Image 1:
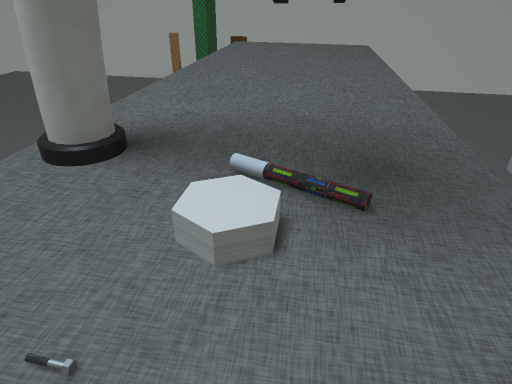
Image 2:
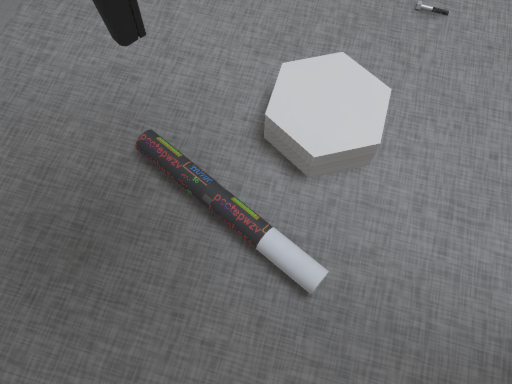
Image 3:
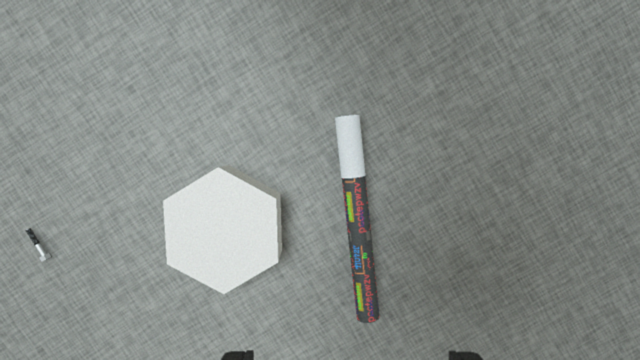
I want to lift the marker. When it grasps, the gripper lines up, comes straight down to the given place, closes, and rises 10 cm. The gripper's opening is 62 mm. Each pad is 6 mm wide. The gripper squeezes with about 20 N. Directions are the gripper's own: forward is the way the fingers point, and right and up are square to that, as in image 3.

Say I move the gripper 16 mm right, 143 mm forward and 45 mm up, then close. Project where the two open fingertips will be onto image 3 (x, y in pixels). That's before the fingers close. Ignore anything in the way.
(312, 175) and (404, 175)

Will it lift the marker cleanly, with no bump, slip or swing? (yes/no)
yes
